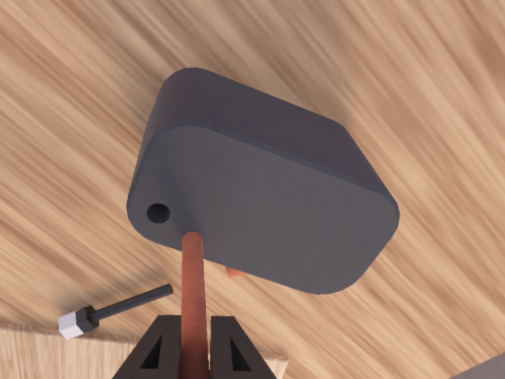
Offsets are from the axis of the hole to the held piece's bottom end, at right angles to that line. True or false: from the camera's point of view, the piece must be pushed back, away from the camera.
False
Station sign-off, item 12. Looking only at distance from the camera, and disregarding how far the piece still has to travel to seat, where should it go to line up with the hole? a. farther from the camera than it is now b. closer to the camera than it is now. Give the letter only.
b
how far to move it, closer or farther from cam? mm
closer, 7 mm
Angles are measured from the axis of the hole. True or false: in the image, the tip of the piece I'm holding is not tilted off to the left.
False
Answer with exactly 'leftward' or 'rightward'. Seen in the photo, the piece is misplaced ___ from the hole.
rightward
